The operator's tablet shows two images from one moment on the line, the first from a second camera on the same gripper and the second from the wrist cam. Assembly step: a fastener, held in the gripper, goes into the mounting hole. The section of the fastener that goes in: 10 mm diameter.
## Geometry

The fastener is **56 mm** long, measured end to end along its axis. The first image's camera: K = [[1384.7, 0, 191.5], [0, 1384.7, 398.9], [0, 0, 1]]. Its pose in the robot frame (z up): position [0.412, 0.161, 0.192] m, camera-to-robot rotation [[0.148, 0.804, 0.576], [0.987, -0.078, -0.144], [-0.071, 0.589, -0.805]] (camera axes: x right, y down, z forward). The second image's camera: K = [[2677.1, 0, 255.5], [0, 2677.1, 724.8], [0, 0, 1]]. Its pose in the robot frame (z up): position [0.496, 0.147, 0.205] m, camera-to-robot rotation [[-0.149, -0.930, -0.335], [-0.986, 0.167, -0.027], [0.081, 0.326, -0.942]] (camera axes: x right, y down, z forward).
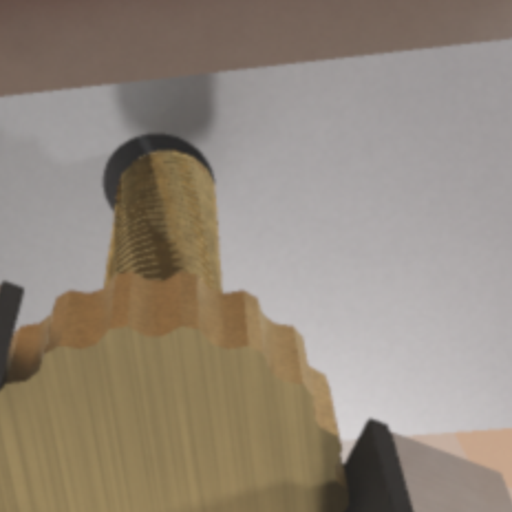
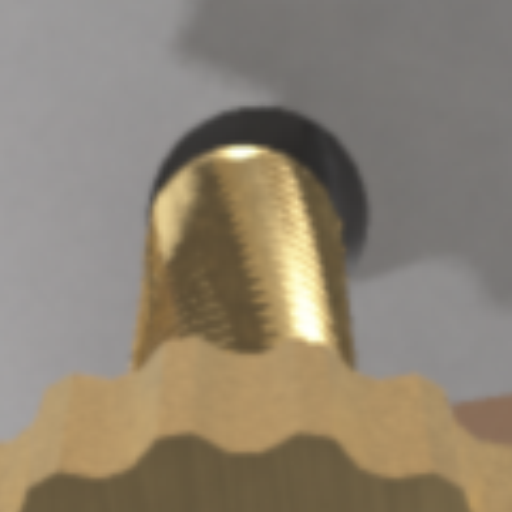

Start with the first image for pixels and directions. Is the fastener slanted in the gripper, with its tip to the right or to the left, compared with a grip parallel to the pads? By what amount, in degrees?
0°
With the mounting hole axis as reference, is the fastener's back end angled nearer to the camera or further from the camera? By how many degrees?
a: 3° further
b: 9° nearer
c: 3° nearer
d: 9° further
b
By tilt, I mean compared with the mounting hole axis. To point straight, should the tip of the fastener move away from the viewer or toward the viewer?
toward
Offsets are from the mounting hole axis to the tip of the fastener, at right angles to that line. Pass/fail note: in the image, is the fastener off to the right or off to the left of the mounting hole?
Off to the right
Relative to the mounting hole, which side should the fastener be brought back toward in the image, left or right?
Left
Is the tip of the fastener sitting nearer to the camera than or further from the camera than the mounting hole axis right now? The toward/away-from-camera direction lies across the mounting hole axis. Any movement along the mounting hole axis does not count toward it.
Nearer
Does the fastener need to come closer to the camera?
No.
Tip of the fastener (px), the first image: (166, 197)
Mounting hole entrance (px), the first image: (158, 185)
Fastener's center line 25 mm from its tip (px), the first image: (162, 298)
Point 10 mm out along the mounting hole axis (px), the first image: (149, 234)
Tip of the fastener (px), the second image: (243, 240)
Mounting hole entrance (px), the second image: (258, 219)
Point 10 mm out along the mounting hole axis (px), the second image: (275, 250)
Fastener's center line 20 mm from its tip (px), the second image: (243, 380)
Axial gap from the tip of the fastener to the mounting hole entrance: 3.5 mm
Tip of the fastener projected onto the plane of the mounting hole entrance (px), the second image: (238, 230)
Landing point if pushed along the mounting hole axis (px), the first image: (169, 180)
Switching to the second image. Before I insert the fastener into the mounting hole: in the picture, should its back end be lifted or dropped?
Lifted
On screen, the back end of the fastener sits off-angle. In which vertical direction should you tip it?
Up
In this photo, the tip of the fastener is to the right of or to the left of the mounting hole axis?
Left
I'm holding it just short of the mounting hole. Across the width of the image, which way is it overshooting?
To the left.
